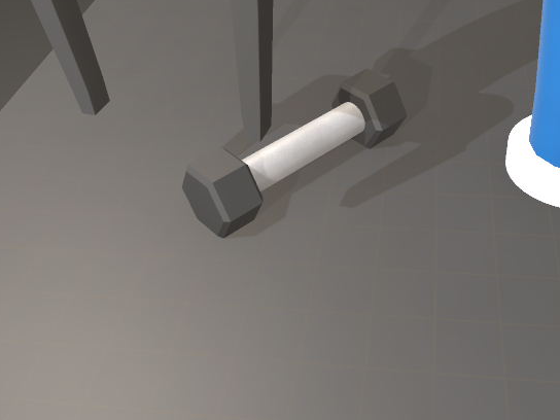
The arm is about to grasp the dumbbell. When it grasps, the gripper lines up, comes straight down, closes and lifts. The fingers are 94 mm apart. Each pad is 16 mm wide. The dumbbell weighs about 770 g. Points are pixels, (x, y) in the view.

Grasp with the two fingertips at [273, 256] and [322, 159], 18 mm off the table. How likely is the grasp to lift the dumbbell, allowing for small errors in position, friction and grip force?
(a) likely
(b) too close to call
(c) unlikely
c
